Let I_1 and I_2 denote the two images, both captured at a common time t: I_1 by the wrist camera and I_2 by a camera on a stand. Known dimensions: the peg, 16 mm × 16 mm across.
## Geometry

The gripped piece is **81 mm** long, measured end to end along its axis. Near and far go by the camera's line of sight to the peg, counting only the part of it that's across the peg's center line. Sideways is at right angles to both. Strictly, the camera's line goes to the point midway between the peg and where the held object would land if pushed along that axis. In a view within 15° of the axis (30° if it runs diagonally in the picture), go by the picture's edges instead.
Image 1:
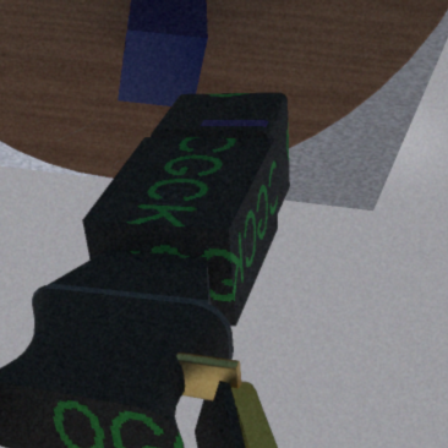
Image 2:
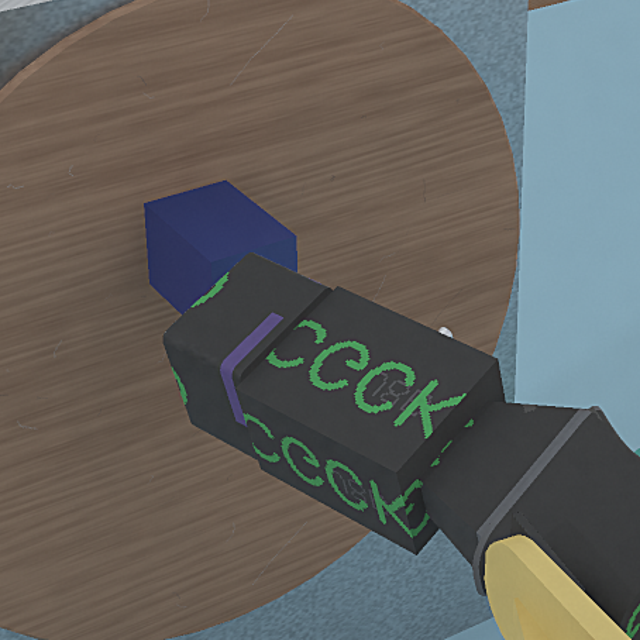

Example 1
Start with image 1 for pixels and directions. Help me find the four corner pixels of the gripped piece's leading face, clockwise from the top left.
(176, 93), (287, 91), (290, 192), (186, 187)

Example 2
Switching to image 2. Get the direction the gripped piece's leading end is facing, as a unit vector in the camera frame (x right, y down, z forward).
[-0.76, -0.30, 0.58]

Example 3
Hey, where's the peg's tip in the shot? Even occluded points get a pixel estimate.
(256, 291)

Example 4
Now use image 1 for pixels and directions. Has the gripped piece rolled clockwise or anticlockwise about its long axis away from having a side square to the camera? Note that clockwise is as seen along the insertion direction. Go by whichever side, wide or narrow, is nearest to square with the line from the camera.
Anticlockwise

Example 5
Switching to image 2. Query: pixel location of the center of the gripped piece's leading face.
(221, 338)

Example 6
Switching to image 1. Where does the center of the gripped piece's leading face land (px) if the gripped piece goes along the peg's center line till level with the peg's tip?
(230, 99)

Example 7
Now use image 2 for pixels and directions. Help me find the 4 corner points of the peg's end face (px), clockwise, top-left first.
(211, 262), (296, 235), (298, 319), (215, 346)

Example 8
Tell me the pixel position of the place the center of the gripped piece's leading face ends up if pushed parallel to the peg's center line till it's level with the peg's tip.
(171, 291)

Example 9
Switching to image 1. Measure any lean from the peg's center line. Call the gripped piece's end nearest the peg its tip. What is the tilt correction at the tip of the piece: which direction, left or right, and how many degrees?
Left, 17.0°

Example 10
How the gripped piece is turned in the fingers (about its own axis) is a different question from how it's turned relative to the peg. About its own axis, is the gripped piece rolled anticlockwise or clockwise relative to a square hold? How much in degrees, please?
16.2 deg anticlockwise

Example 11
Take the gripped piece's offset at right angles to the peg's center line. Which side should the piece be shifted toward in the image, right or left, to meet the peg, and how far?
Left, 14 mm

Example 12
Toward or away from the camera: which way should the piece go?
Toward the camera

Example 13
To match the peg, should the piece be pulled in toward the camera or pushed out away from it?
Pulled in

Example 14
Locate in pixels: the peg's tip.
(161, 70)

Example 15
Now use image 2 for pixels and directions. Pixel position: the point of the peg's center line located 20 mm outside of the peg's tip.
(318, 345)

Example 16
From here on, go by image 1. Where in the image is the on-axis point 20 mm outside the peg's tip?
(158, 120)

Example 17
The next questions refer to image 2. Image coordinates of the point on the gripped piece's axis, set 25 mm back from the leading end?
(346, 401)

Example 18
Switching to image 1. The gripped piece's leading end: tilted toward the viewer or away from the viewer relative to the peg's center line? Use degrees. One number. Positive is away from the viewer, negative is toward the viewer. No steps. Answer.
5.5

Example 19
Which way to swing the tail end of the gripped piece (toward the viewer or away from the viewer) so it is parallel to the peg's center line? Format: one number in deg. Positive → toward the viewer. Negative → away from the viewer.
-5.5

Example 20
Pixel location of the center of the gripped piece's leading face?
(233, 142)

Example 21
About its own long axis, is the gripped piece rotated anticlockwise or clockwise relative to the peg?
Anticlockwise

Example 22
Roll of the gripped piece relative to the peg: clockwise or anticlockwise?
Anticlockwise

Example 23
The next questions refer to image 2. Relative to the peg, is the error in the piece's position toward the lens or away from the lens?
Toward the lens
